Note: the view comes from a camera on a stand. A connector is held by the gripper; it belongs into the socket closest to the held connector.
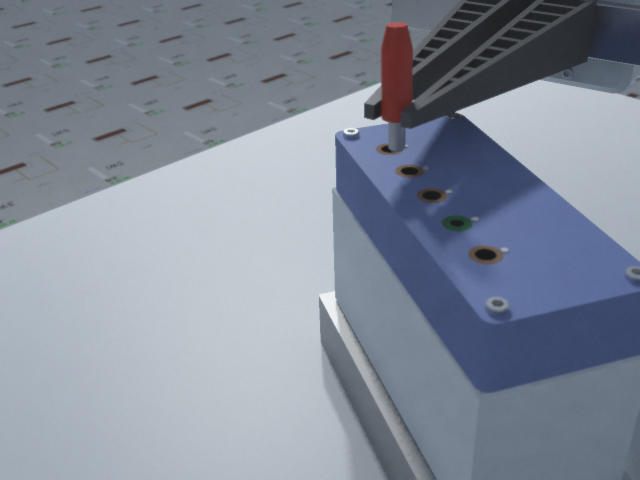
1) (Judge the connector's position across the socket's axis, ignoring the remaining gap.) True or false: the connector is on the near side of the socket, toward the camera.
True
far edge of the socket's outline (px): (409, 167)
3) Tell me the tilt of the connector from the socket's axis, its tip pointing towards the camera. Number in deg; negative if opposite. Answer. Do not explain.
4
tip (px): (396, 149)
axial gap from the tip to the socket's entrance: 9 mm
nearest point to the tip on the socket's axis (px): (410, 148)
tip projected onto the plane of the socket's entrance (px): (396, 172)
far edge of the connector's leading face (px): (397, 147)
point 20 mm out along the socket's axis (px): (411, 115)
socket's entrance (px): (409, 171)
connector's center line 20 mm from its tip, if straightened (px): (398, 92)
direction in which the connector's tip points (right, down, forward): [0.05, 0.88, 0.47]
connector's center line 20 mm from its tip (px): (396, 90)
